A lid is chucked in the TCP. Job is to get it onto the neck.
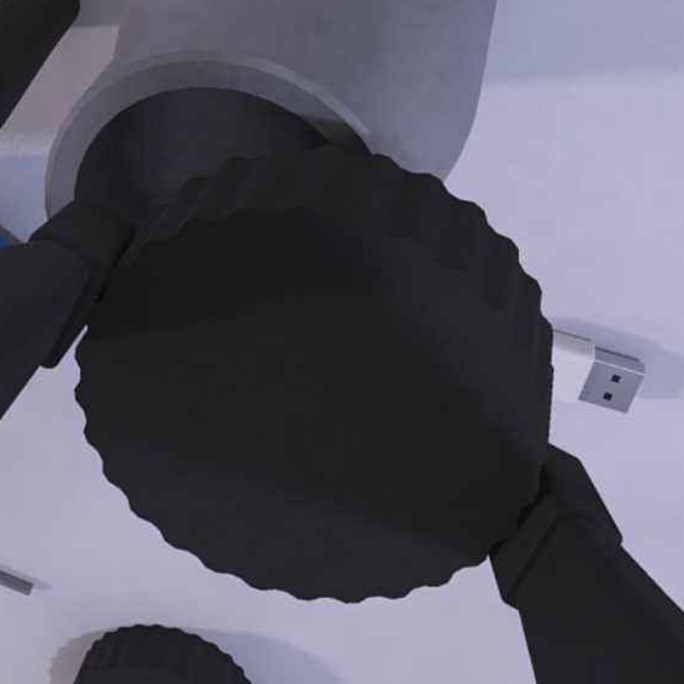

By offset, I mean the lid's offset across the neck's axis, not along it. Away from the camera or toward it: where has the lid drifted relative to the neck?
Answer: Away from it
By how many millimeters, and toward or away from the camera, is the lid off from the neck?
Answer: 5 mm away from the camera.
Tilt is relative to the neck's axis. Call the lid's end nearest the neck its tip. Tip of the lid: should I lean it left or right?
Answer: Left.
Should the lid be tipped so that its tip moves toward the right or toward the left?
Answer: Its tip should move toward the left.
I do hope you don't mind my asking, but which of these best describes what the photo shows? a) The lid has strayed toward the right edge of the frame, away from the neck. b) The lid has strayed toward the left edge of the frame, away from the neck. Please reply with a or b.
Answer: a
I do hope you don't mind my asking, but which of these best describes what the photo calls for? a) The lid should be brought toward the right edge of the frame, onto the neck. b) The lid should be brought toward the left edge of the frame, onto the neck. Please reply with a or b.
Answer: b
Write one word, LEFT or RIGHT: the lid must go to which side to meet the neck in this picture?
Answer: LEFT
